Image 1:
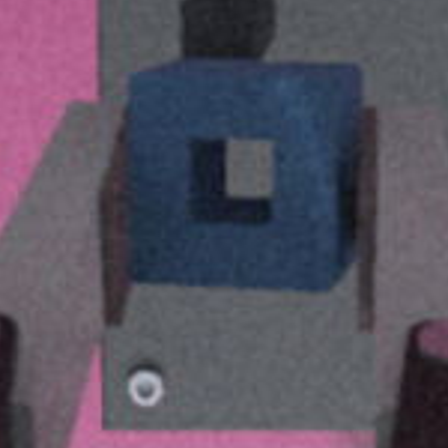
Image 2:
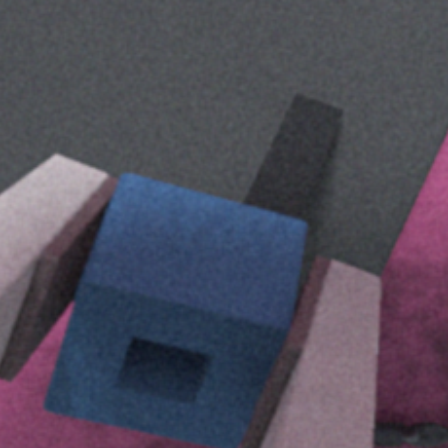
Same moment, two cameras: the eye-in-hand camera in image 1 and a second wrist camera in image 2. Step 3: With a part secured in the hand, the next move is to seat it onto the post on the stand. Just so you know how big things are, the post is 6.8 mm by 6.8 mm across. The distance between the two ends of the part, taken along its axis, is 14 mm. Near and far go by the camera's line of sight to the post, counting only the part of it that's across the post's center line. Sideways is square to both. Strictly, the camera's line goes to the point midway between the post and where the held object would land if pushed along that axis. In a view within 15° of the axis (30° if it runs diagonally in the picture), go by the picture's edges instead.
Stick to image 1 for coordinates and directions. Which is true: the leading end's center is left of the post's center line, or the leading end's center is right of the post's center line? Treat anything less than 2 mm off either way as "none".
right
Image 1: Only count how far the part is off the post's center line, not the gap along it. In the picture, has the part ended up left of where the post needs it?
No
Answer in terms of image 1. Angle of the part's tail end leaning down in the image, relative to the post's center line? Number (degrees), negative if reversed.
-0.8
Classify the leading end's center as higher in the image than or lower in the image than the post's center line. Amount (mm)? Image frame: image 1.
lower, 10.8 mm
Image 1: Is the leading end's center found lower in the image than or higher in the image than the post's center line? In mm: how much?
lower, 10.8 mm
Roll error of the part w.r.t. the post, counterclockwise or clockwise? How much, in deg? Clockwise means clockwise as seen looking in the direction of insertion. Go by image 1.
clockwise, 1.0°
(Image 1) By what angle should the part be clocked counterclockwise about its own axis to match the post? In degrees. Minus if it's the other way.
1.0
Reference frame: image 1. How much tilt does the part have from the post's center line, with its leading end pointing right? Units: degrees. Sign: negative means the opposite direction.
8.5
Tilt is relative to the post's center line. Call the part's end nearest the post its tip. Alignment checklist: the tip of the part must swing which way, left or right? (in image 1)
left
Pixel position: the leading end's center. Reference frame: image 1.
[265, 158]
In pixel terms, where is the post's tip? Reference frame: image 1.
[216, 37]
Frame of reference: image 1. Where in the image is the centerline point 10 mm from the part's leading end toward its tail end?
[241, 174]
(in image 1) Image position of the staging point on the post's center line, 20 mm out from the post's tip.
[194, 59]
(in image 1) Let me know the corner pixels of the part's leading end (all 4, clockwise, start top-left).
[171, 58], [363, 63], [360, 260], [169, 251]
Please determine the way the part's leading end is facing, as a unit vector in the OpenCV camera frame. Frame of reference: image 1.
[0.17, -0.02, 0.98]
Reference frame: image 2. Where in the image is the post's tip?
[222, 324]
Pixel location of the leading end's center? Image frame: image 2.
[194, 258]
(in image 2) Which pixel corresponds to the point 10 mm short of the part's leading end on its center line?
[173, 336]
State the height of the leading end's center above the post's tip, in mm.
3.1 mm
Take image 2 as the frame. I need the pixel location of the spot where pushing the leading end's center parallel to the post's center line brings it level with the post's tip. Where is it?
[204, 238]
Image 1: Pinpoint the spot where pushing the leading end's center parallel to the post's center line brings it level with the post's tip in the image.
[267, 153]
